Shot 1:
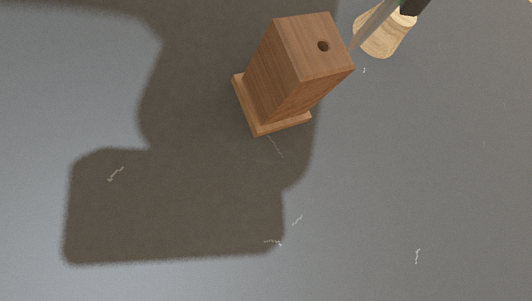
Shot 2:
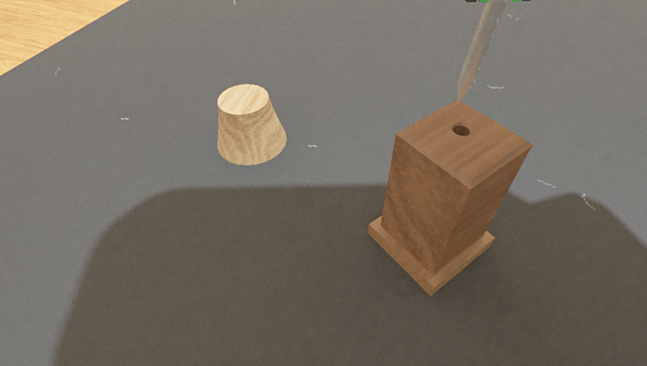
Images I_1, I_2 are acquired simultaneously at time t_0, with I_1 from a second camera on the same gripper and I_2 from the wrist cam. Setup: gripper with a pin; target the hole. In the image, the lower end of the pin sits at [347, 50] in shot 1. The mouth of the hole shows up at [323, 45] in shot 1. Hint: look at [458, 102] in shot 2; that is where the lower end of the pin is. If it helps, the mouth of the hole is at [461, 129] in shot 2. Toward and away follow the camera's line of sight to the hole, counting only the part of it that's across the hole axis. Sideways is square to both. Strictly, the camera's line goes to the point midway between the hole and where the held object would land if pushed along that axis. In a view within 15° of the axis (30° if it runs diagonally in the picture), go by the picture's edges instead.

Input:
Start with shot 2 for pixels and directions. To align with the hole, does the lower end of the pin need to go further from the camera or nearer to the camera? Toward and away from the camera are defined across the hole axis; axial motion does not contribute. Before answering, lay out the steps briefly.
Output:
Shot 2: tip at [458, 102], hole at [461, 129]
Shot 1: tip at [347, 50], hole at [323, 45]
Let g be the gap along the axis, d the offset away from shot 2's camera, and s the offset to the right in shot 2
s ≈ -2.5 mm
In shot 2 it looks 5.5 mm out along the axis: 0.79 g + 0.61 d + 0.01 s = 5.5
In shot 1 it looks 6.2 mm across the axis (right is positive): 1.0 d - 0.02 s = 6.2
Solving: g = 2.2 mm, d = 6.2 mm
Final answer: Nearer
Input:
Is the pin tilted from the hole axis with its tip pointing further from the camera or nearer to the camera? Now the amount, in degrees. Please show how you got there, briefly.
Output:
If it were straight, the pin would be seen about 56° from end-on
It's seen about 54° from end-on
Its top leans 56 - 54 = 2° nearer to the camera, so its tip points further from the camera
Final answer: Further, 2°
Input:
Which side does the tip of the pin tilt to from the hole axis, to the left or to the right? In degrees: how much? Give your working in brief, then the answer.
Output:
Tip at [458, 102]
20 mm back along its center line: [491, 14]
If it were straight, that would be at [486, 11]
The difference has a component of 6.4 px to the right
At about 5.79 px/mm, that's 6.4 / 5.79 = 1.1 mm
Its top leans asin(1.1 / 20) = 3° that way, so its tip points to the left
Final answer: Left, 3°
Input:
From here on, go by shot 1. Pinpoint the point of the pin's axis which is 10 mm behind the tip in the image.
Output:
[368, 28]
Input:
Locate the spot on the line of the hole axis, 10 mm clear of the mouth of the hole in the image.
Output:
[343, 22]
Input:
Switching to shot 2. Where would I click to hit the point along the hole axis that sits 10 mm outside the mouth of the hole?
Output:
[475, 89]
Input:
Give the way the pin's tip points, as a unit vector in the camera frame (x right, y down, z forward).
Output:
[-0.02, 0.62, 0.78]
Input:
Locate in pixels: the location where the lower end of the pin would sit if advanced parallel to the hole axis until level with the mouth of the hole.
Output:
[455, 110]
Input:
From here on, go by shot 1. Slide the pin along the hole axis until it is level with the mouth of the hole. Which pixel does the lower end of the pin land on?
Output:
[343, 55]
